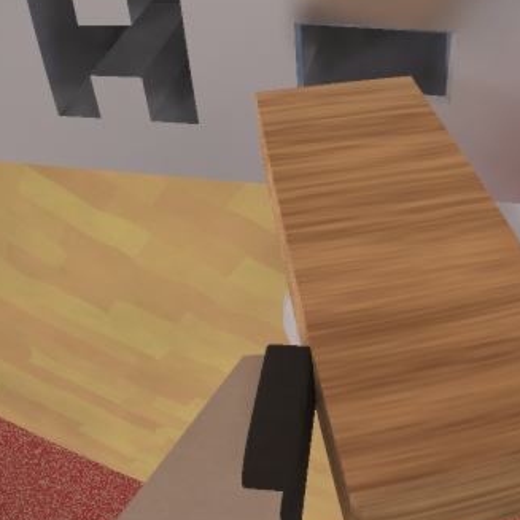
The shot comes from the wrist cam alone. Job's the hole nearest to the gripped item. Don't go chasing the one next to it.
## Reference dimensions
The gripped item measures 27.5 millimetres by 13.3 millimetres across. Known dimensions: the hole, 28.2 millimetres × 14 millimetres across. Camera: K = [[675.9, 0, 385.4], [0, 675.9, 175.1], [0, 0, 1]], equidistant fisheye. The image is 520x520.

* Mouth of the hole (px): [374, 63]
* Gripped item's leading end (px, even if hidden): [334, 114]
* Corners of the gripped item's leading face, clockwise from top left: [260, 93], [404, 78], [402, 134], [265, 151]
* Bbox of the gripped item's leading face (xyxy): [260, 78, 404, 151]
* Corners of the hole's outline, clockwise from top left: [299, 26], [451, 36], [445, 99], [302, 89]
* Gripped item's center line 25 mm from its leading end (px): [366, 193]
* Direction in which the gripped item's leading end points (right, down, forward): [-0.25, -0.54, 0.80]
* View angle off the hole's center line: 32°
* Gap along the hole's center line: 12.4 mm
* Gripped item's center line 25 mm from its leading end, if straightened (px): [311, 211]
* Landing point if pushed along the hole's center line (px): [343, 77]
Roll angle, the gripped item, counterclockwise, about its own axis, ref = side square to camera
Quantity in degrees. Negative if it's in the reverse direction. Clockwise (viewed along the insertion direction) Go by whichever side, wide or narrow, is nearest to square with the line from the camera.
-18
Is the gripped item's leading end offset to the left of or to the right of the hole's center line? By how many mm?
Left, 5.2 mm
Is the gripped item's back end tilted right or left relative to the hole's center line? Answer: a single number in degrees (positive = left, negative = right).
-18
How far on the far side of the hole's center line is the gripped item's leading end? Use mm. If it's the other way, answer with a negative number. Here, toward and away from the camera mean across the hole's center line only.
4.7
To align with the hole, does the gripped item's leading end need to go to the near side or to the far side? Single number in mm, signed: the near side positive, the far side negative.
4.7
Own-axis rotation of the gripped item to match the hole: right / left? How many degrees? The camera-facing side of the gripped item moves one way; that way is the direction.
0°
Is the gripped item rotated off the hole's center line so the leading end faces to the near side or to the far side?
Far side
